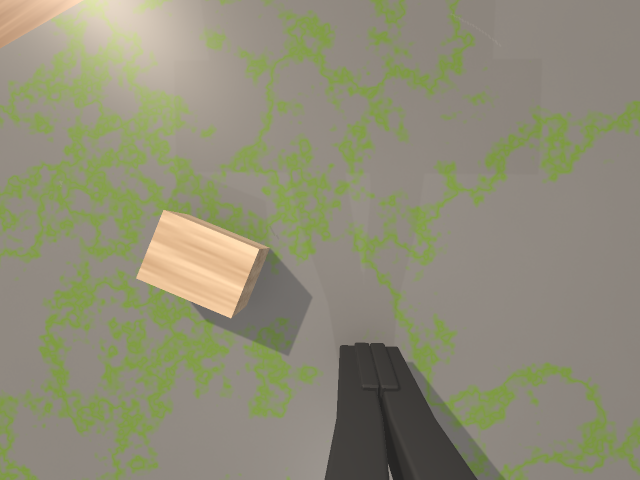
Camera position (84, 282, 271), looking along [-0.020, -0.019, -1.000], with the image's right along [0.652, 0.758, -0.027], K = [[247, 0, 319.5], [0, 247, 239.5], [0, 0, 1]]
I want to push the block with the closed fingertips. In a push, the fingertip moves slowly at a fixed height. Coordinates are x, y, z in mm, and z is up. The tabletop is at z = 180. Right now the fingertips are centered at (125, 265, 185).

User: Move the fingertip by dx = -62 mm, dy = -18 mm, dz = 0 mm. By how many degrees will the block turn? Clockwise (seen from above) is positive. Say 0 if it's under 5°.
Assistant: 0
